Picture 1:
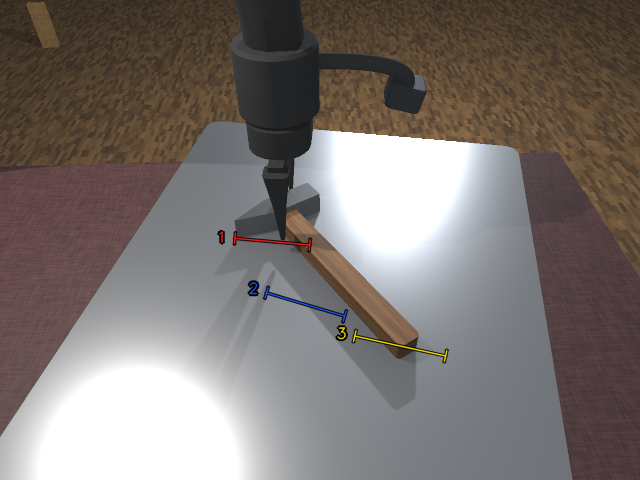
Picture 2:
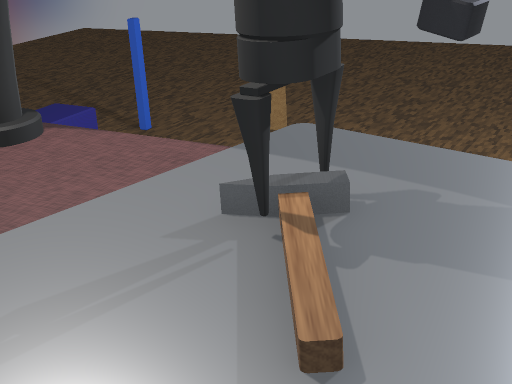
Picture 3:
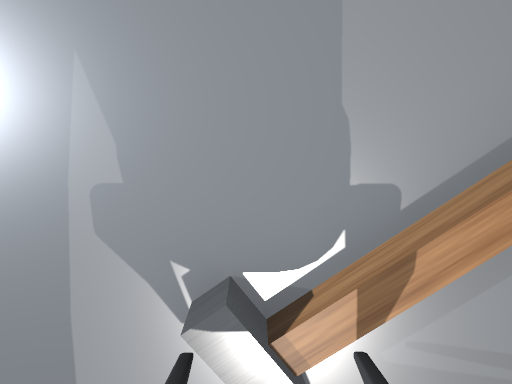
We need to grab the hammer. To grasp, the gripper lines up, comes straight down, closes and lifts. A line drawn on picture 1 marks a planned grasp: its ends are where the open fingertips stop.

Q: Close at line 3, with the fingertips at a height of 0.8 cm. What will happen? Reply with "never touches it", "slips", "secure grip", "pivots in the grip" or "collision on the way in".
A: slips
